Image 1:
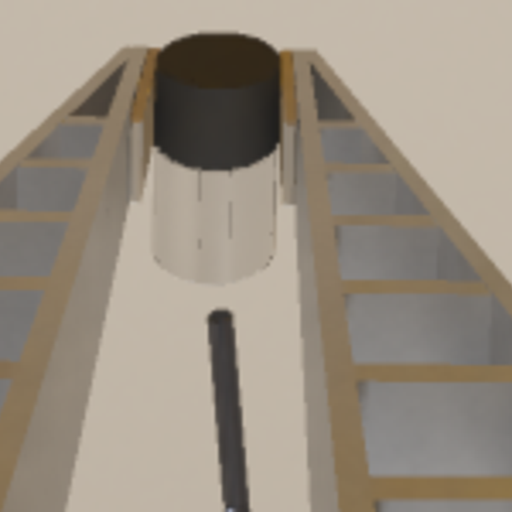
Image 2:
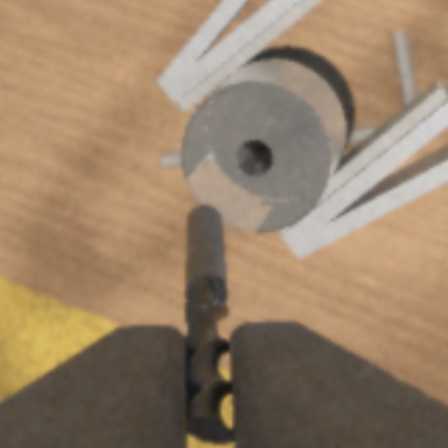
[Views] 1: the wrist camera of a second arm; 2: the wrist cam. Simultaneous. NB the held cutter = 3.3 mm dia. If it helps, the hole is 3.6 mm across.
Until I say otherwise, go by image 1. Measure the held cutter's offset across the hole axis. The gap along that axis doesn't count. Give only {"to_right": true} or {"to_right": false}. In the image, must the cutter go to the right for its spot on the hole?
{"to_right": false}
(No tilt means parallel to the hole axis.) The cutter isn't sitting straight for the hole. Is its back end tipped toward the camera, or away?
Toward
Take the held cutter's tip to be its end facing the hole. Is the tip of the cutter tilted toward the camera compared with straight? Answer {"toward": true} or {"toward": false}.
{"toward": false}
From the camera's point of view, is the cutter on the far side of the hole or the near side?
The far side
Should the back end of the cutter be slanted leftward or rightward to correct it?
It should be slanted leftward.
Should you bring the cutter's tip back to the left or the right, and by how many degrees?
The right, 6°
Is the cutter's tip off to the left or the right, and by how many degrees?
The left, 6°
